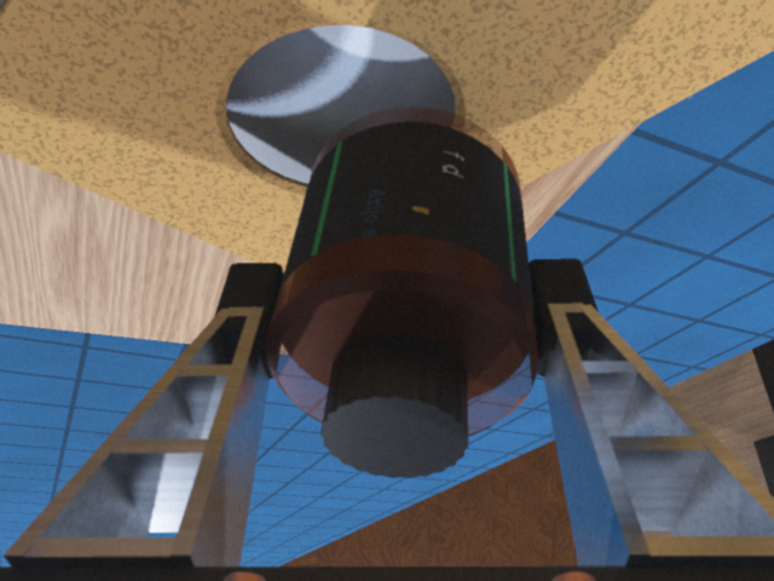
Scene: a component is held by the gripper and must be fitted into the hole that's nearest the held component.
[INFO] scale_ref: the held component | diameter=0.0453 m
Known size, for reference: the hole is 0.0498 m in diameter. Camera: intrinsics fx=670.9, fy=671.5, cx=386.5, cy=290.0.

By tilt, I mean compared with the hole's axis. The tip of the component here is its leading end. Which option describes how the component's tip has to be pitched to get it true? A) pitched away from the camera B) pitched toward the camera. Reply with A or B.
B
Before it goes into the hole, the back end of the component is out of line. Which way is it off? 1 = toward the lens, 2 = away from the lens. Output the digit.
1
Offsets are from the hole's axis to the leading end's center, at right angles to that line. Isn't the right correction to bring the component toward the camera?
Yes
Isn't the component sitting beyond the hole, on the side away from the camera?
Yes
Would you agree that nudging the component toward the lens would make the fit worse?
No
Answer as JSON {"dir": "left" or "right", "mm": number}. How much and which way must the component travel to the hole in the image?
{"dir": "left", "mm": 15.0}
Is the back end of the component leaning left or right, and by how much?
Left, 7°
